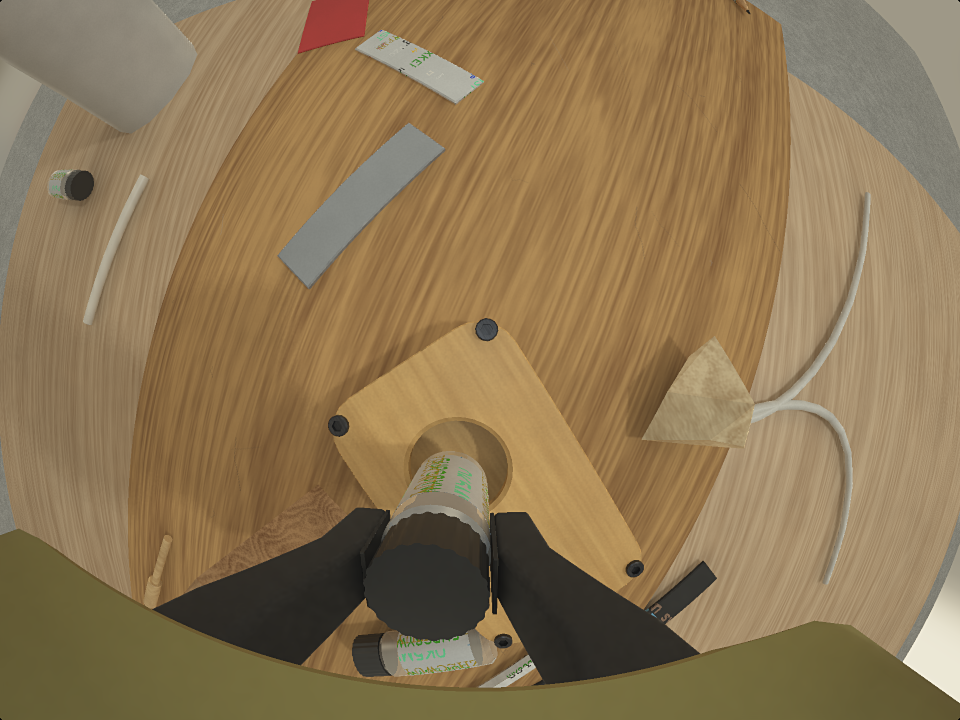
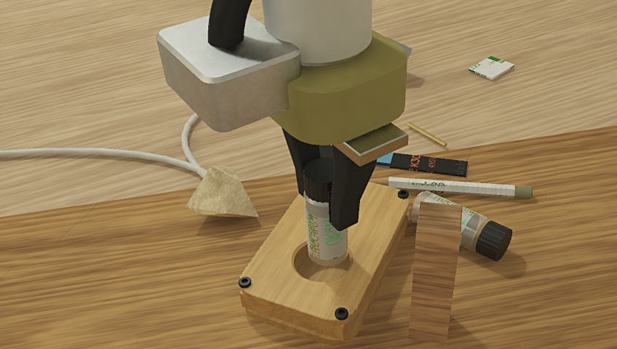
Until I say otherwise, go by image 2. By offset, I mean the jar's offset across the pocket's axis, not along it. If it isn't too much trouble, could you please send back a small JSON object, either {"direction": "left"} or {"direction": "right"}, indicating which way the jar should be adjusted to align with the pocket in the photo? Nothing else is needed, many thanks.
{"direction": "left"}
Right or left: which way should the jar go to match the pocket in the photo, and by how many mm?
Left, 3.5 mm
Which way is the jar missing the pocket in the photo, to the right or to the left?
It's missing it to the right.
